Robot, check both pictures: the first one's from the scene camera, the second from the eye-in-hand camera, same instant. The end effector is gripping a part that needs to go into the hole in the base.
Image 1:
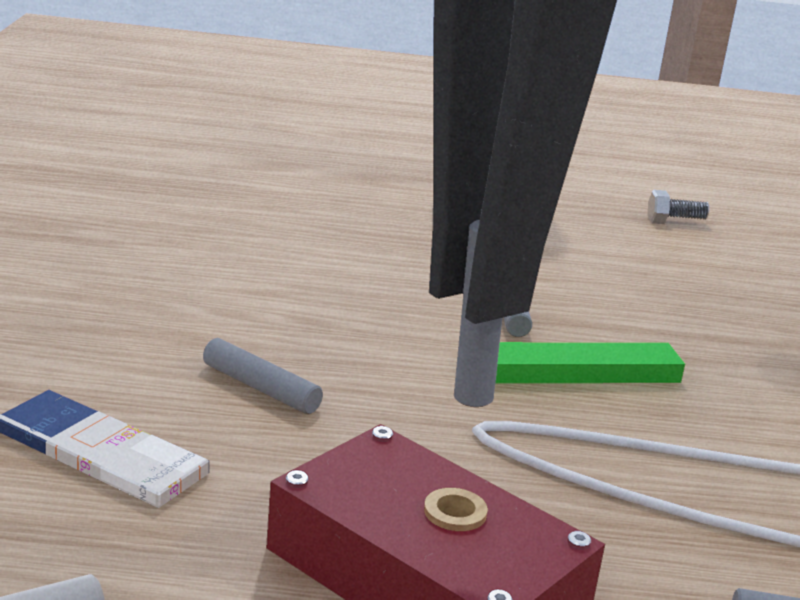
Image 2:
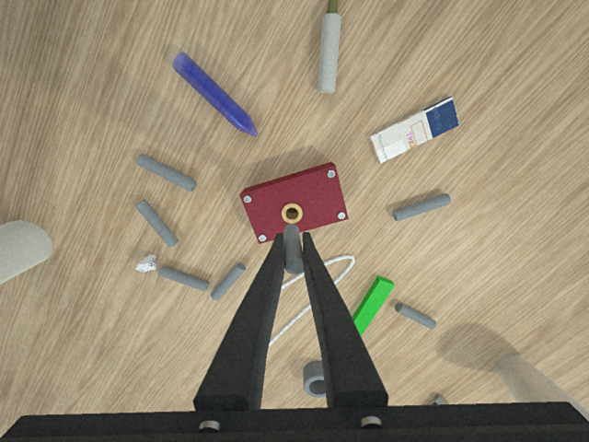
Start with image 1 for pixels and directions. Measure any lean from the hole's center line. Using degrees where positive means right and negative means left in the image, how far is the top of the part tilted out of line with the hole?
-2°
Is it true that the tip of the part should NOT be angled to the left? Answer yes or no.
no
